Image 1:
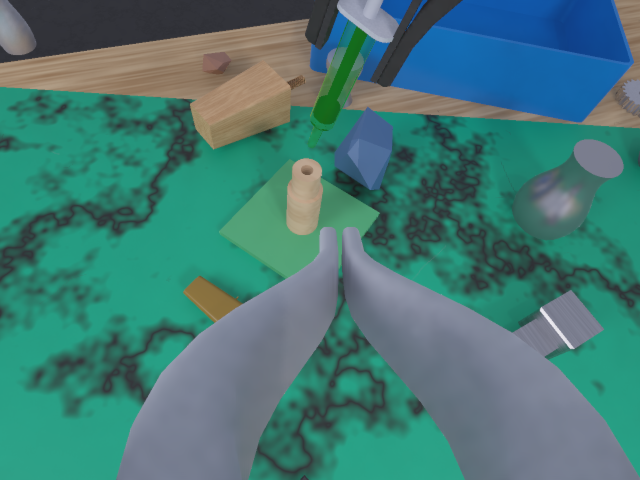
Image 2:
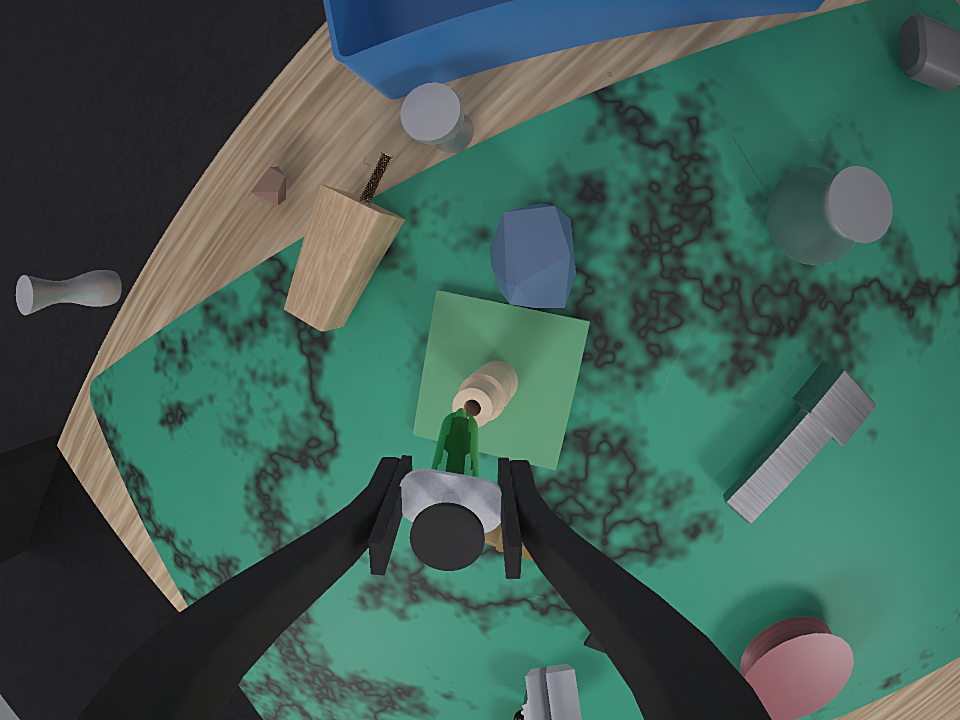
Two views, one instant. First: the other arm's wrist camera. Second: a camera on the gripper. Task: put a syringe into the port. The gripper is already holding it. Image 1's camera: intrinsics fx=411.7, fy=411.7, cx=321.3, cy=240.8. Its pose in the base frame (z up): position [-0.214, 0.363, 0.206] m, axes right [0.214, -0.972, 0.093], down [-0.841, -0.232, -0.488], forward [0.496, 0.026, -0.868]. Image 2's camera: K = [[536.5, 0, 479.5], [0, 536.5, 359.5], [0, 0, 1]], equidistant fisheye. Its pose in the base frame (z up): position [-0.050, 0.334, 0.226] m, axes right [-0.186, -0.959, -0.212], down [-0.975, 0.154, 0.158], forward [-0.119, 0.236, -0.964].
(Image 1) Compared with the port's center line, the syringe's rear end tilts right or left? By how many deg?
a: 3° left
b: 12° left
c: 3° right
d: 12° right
d

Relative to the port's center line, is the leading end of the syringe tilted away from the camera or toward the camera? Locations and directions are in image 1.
away

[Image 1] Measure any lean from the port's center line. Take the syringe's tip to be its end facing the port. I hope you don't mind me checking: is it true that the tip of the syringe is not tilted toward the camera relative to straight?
Yes

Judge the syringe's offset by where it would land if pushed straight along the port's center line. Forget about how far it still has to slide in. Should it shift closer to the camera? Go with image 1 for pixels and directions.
Yes
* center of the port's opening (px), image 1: (307, 170)
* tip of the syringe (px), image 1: (311, 144)
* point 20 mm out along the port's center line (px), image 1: (309, 140)
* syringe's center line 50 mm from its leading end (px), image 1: (349, 58)
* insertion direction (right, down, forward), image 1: [-0.09, 0.49, 0.87]
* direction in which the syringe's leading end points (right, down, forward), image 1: [-0.29, 0.39, 0.88]
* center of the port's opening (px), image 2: (472, 408)
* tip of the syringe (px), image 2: (461, 413)
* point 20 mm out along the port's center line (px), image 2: (457, 423)
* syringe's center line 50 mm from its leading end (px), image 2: (454, 471)
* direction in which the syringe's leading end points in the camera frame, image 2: [0.00, -0.17, 0.99]
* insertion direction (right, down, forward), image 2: [0.21, -0.16, 0.96]
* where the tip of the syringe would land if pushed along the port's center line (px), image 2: (472, 402)
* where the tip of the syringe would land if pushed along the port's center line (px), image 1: (309, 167)

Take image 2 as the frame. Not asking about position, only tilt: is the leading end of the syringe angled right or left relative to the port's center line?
left

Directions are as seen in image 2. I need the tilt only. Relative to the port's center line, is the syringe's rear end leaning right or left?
right
